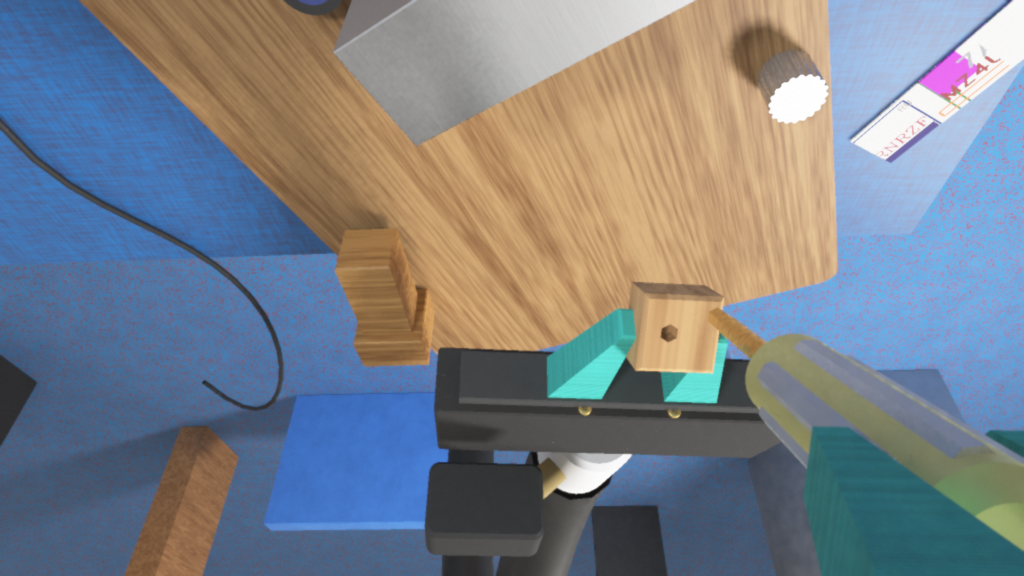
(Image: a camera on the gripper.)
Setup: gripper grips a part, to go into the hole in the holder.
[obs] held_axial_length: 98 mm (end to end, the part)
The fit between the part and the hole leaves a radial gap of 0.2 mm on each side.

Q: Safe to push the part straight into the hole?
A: Not yet. Swing the part's rear end 4° right, pivoting on its tip. Turn it 3° clockwise, as seen from its rear end. Shift the part 8.5 mm left and 8.4 mm down in the image. Then push it straight in.
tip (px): (716,316)
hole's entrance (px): (669,333)
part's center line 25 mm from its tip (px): (750,344)
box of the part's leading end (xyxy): [707, 307, 724, 325]
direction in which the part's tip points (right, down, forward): [0.02, -0.21, 0.98]
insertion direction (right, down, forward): [-0.06, -0.23, 0.97]
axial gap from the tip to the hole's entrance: 11.8 mm
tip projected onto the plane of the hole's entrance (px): (700,304)
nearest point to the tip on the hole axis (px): (682,346)
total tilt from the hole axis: 5°
